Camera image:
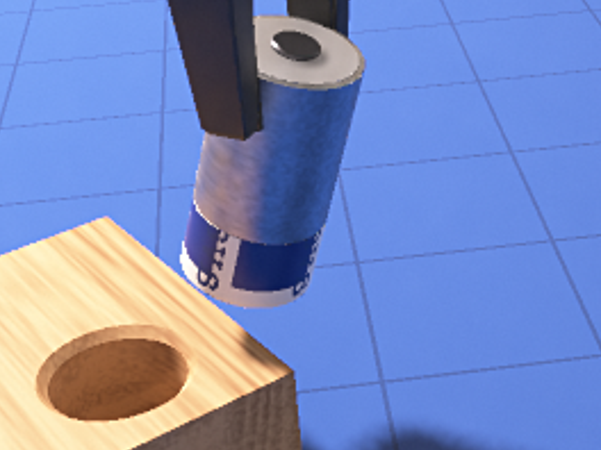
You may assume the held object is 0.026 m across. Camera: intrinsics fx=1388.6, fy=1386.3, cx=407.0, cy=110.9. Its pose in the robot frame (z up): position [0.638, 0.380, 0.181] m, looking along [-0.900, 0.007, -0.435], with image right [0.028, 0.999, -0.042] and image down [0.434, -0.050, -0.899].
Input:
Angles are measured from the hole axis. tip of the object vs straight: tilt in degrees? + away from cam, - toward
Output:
+8°
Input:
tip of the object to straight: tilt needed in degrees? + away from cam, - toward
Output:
-8°
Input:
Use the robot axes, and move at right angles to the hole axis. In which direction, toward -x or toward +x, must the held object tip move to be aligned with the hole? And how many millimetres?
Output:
17.3 mm +x
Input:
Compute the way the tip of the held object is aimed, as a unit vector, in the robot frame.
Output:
[-0.09, -0.27, -0.96]
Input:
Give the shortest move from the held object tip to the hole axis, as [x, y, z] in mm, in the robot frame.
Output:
[17.3, -24.2, 0.0]
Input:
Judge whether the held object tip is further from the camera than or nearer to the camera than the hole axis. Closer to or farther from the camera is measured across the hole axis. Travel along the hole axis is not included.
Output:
further
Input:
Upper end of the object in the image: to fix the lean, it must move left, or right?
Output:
left
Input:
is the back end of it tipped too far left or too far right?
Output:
right
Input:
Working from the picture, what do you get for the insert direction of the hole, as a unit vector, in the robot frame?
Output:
[0.00, 0.00, -1.00]
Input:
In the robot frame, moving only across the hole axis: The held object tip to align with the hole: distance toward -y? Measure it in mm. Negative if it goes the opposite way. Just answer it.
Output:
24.2
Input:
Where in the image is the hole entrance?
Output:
(117, 370)
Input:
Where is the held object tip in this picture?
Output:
(246, 266)
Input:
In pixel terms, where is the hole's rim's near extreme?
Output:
(119, 412)
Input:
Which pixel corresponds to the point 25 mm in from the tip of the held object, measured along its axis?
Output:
(269, 162)
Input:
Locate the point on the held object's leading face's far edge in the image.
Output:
(241, 226)
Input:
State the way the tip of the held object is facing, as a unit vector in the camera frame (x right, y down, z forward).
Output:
[-0.23, 0.84, 0.50]
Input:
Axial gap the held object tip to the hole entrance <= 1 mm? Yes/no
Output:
no
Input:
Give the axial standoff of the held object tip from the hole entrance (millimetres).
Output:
10.8
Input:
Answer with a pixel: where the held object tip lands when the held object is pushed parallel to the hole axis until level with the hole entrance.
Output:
(251, 312)
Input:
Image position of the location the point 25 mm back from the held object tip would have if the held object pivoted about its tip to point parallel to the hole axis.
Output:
(234, 154)
